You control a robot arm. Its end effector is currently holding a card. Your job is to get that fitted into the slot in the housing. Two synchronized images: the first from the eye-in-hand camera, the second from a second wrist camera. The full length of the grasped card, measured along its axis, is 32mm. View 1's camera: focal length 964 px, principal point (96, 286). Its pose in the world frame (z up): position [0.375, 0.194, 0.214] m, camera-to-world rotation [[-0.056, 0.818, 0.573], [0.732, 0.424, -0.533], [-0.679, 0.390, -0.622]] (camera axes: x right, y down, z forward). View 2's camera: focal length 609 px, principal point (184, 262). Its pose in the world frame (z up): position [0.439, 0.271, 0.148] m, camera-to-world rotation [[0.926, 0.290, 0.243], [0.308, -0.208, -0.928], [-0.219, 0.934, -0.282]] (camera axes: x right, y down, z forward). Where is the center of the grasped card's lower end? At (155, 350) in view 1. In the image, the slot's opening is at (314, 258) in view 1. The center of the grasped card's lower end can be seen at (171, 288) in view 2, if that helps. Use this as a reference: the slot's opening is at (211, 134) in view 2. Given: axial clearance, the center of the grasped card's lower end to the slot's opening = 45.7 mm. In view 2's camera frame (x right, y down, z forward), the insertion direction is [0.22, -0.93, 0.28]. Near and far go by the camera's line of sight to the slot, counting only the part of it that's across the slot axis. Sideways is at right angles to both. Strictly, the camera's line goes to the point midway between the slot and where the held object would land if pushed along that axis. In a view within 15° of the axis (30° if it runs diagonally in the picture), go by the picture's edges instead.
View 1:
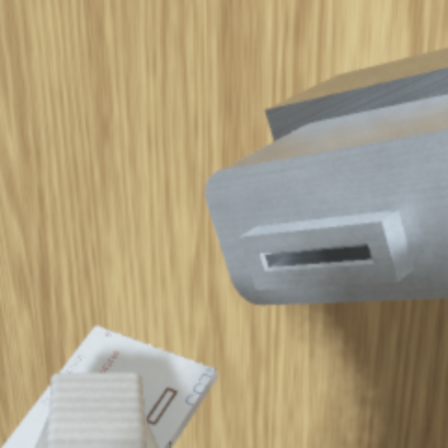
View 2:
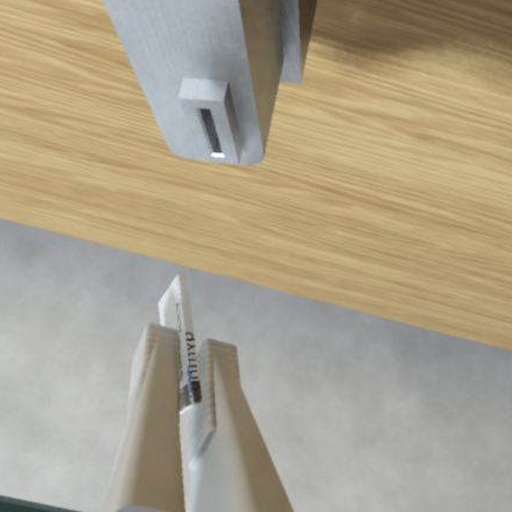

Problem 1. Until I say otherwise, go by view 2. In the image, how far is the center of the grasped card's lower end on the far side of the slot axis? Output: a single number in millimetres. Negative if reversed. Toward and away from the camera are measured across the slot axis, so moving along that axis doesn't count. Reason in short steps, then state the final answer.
View 2: leading end at (171, 288), slot at (211, 134)
View 1: leading end at (155, 350), slot at (314, 258)
Let g be the gap along the axis, d the offset away from view 2's camera, and s the offset to the right in view 2
s ≈ -0.8 mm
In view 2 it looks 41.5 mm out along the axis: 0.88 g + 0.48 d = 41.5
In view 1 it looks -2.5 mm across the axis (down is positive): -0.65 d + 0.76 s = -2.5
Solving: g = 45.6 mm, d = 2.9 mm
Final answer: +2.9
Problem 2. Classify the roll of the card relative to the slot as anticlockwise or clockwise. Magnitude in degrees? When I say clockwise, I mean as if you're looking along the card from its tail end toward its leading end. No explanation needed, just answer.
26 degrees clockwise
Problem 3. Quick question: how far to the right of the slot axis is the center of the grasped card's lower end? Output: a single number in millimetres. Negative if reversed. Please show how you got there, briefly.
Leading end at (171, 288), slot at (211, 134)
Gap along the axis ≈ 45.7 mm
Pushed straight in, it lands at (207, 138)
Its miss has a component of 2.8 px to the left
Scale that way ≈ 3.51 px/mm
Offset = 2.8 / 3.51 = 0.8 mm
Final answer: -0.8
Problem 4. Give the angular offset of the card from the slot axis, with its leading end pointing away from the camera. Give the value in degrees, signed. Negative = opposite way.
+6
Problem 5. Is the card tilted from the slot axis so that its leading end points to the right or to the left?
left
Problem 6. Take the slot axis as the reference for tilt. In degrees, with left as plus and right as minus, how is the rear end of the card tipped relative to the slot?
-19°
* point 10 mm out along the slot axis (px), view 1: (286, 277)
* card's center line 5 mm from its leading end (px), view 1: (140, 371)
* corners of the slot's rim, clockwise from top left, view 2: (198, 109), (208, 110), (222, 155), (213, 154)
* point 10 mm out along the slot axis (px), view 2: (203, 165)
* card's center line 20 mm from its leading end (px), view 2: (179, 362)
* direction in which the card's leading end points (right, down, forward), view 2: [-0.11, -0.93, 0.35]
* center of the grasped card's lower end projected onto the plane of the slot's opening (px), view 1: (301, 251)
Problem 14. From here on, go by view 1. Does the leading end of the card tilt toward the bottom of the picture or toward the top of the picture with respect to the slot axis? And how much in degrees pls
18 degrees up
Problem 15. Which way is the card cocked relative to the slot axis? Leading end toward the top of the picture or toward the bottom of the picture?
up
